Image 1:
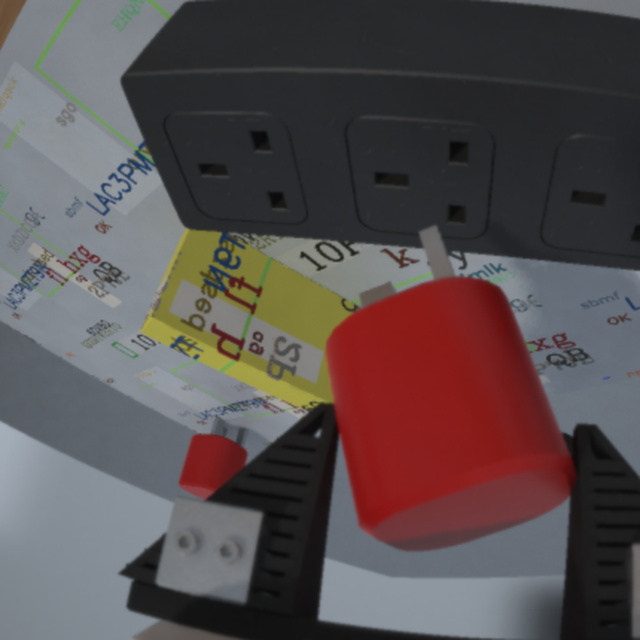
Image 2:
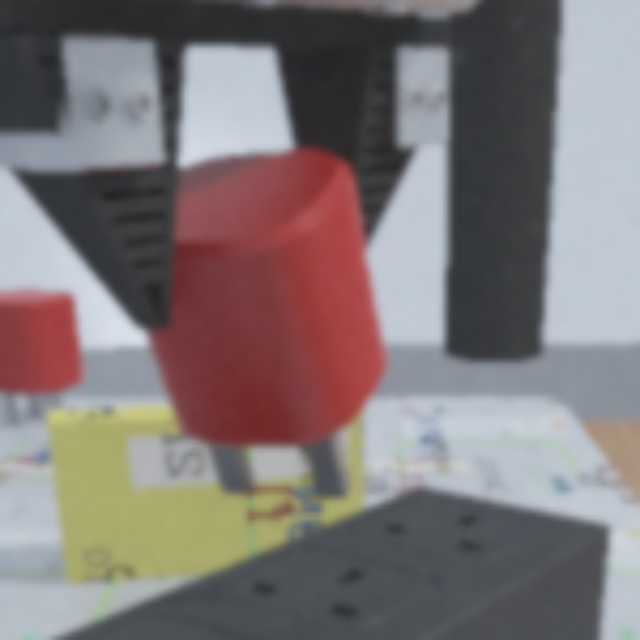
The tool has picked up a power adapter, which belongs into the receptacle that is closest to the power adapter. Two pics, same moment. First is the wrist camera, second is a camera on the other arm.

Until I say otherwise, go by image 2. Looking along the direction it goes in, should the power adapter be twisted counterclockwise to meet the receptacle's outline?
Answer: No.

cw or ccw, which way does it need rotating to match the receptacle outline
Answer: cw

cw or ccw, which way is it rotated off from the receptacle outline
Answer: ccw

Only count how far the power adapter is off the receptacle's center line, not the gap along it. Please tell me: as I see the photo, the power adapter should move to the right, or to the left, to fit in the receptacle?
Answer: To the right

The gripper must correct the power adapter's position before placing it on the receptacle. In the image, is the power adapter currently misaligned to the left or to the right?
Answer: To the left

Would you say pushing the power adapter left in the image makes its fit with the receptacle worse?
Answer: Yes

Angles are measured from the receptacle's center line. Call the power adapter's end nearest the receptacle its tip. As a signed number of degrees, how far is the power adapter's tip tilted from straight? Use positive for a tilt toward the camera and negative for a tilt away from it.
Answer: -18°

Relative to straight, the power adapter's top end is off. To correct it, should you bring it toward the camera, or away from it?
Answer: away

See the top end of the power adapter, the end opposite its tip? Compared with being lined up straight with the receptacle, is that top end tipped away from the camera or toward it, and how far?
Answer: Toward the camera, 18 degrees.

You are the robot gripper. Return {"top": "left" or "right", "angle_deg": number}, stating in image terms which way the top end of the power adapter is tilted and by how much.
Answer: {"top": "left", "angle_deg": 11}

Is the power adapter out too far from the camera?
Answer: Yes
